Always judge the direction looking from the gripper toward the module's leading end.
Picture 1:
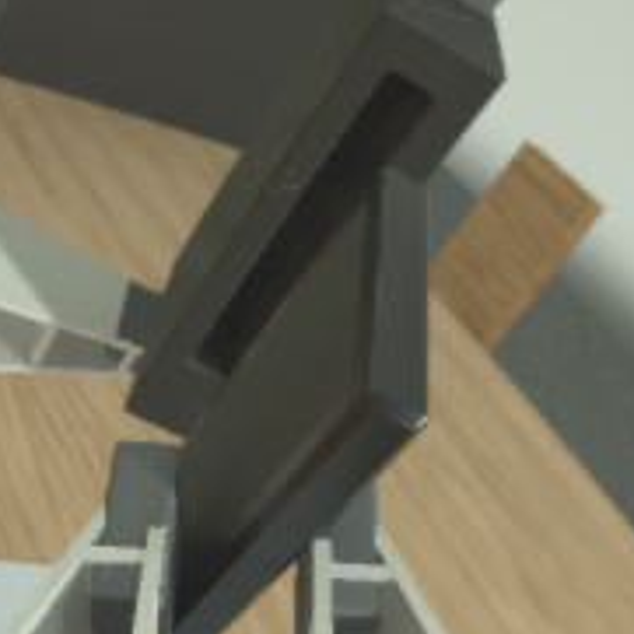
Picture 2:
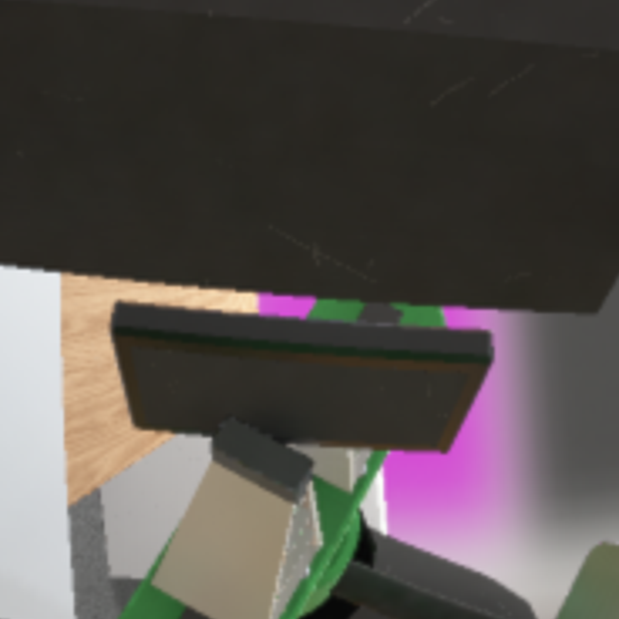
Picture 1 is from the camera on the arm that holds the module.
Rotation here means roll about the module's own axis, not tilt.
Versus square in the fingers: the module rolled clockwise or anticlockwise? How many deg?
25 degrees clockwise
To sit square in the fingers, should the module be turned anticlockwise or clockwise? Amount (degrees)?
25 degrees anticlockwise
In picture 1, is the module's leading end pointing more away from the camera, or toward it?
away
